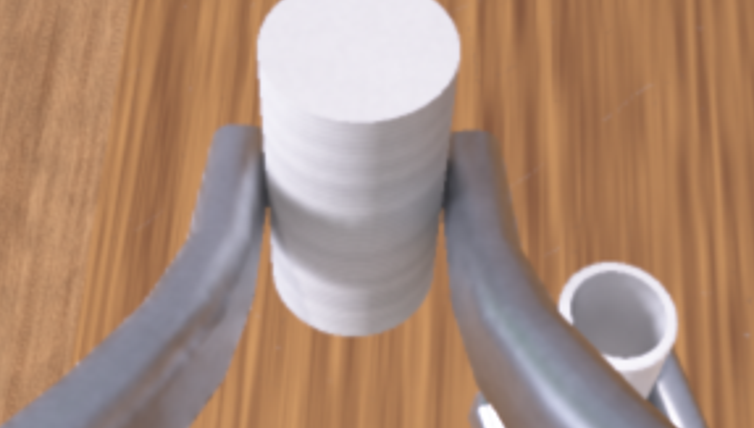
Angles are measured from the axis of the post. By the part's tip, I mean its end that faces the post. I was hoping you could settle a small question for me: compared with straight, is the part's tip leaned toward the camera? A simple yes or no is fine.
Yes
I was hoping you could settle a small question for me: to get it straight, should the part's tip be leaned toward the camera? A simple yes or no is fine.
No
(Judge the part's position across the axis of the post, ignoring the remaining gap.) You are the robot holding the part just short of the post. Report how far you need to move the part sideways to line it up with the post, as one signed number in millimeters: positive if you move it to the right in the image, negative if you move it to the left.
+25.8 mm
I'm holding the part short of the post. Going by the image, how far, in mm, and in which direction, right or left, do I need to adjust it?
25.8 mm, right
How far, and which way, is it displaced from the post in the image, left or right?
25.8 mm left
